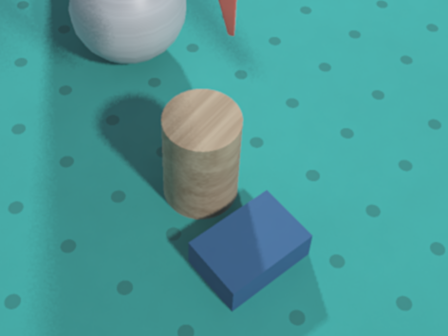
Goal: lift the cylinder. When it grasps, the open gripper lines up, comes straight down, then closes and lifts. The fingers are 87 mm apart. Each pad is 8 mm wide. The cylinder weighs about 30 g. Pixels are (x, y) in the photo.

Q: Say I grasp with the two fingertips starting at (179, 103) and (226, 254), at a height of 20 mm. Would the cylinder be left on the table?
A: No.
